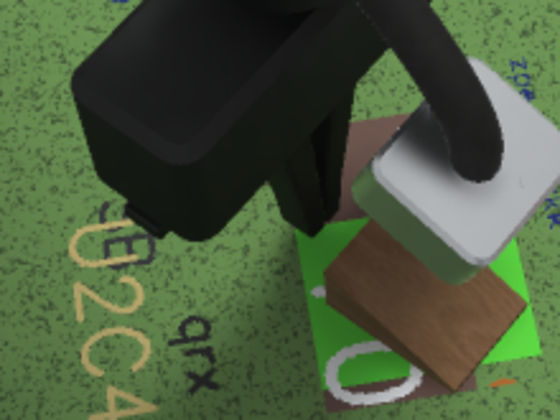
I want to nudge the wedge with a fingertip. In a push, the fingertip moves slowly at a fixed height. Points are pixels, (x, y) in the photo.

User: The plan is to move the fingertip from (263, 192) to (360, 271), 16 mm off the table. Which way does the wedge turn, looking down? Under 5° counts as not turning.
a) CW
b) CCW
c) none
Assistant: b
